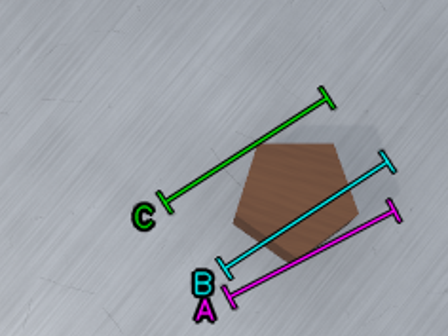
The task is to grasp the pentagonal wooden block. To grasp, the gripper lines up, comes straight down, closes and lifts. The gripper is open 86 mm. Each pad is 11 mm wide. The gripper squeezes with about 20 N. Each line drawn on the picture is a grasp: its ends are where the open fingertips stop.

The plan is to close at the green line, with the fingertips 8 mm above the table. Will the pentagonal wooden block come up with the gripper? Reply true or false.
false
